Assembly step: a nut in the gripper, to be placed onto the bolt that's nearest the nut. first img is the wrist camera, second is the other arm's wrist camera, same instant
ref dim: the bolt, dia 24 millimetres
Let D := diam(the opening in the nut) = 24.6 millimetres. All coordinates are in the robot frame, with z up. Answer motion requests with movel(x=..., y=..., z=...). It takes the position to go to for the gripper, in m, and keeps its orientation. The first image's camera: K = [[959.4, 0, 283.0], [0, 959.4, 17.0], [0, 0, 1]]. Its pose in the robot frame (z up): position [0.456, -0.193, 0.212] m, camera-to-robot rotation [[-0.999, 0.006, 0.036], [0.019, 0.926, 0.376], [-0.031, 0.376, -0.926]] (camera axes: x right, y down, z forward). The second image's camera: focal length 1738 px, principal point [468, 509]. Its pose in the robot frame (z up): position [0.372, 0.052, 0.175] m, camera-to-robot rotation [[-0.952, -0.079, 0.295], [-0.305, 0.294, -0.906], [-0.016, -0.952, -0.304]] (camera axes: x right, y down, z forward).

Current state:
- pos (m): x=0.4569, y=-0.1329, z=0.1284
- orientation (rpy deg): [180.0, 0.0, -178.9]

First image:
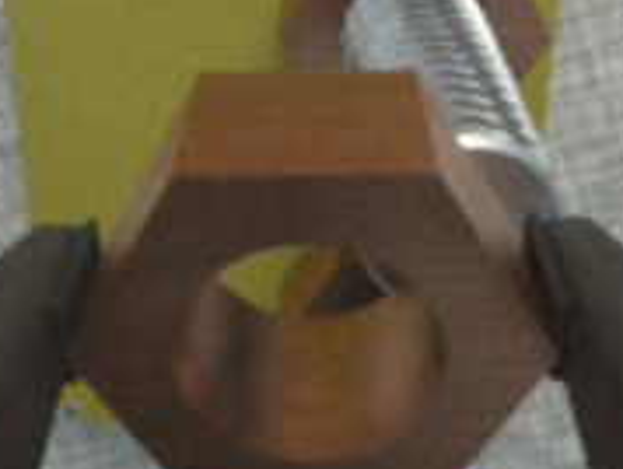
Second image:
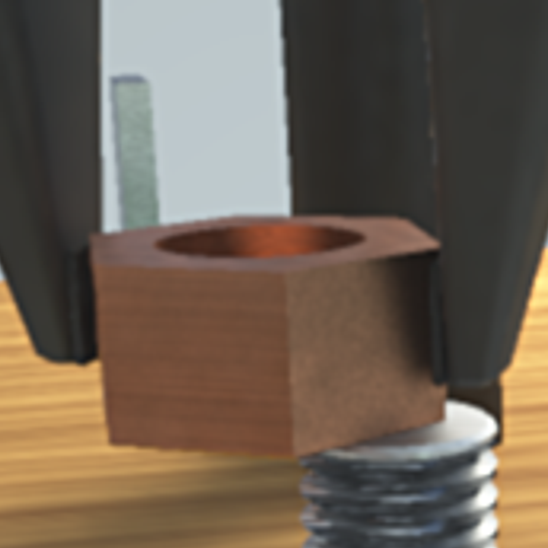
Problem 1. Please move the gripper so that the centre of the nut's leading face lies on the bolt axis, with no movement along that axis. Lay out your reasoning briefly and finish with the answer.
Now at x=0.4569, y=-0.1329, z=0.1284
Move by x=-0.0164, y=0.0006, z=0.0000
x: 0.4569 - 0.0164 = 0.4405
y: -0.1329 + 0.0006 = -0.1323
z: 0.1284 + 0.0000 = 0.1284
Final answer: movel(x=0.4405, y=-0.1323, z=0.1284)
